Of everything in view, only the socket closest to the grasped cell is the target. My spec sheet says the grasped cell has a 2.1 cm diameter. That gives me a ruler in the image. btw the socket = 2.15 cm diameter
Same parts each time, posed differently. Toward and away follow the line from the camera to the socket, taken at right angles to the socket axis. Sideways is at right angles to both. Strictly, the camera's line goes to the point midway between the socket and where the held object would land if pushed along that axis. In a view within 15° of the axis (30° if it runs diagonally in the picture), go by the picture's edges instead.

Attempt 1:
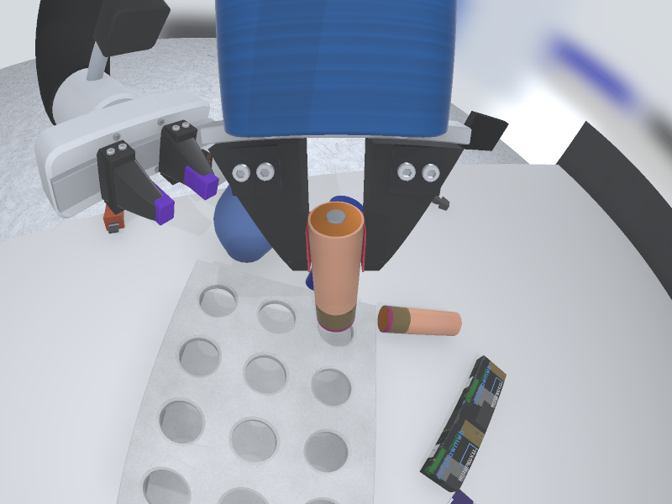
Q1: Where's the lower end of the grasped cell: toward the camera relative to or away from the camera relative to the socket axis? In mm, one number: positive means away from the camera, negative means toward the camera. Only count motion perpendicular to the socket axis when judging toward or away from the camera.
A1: -3.0
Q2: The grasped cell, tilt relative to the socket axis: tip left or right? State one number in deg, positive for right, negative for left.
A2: 15
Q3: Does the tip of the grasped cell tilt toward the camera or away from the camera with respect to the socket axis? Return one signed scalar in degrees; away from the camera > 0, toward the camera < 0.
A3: 9
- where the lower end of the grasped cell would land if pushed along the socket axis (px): (328,327)
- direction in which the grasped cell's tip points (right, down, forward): [0.00, 0.67, 0.74]
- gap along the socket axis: 14.7 mm

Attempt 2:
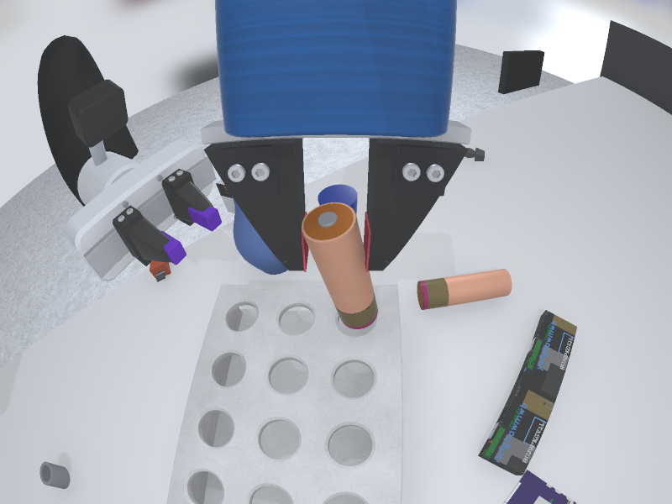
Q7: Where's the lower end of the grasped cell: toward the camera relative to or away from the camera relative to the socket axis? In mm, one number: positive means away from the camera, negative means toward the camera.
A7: -1.9
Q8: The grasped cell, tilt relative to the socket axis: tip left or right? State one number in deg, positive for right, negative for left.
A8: 7
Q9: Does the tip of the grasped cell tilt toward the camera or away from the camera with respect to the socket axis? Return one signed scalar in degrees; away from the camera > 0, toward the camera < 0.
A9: 1
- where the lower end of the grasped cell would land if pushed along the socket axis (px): (359,320)
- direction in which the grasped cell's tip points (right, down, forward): [0.22, 0.64, 0.74]
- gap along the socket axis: 9.6 mm

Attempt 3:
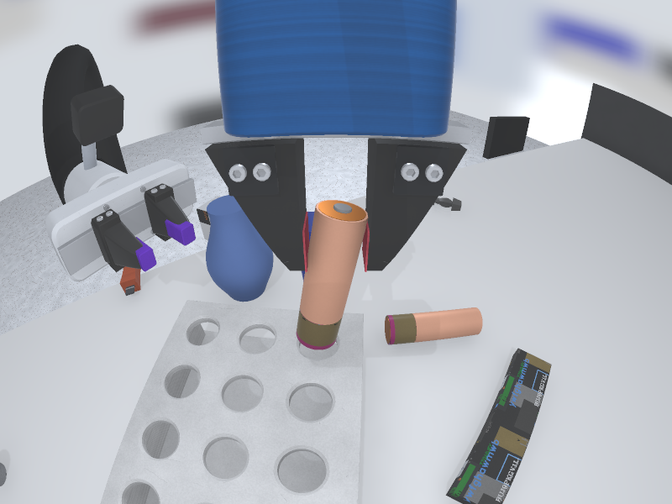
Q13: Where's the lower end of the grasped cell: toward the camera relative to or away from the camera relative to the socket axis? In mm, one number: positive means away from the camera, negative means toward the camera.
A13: -4.5
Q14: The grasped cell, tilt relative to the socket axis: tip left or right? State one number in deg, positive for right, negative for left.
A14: -11
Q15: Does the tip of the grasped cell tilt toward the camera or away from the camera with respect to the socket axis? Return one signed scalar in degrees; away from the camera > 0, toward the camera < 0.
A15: -5
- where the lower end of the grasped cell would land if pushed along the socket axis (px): (317,348)
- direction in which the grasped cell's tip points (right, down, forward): [-0.18, 0.84, 0.51]
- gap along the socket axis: 13.0 mm
